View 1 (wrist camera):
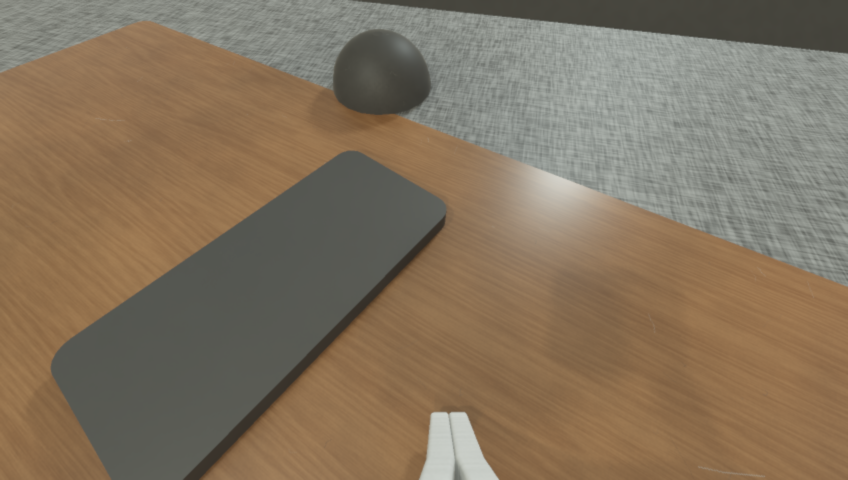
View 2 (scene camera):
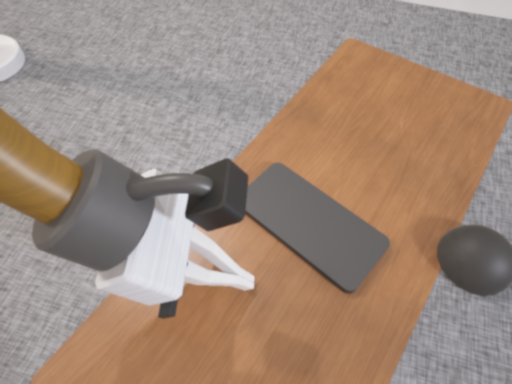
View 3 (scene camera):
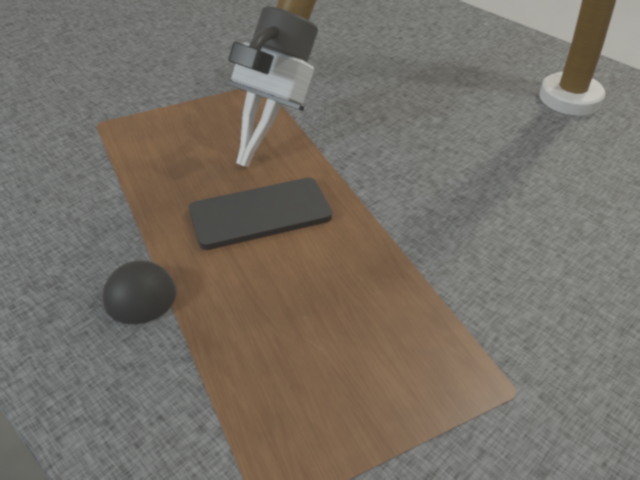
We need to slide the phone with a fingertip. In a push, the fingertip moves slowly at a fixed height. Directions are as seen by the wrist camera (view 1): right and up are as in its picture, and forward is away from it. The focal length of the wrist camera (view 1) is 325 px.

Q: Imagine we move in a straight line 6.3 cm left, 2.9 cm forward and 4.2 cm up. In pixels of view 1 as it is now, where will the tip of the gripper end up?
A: (299, 295)

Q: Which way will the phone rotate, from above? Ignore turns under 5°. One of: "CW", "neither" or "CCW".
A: neither
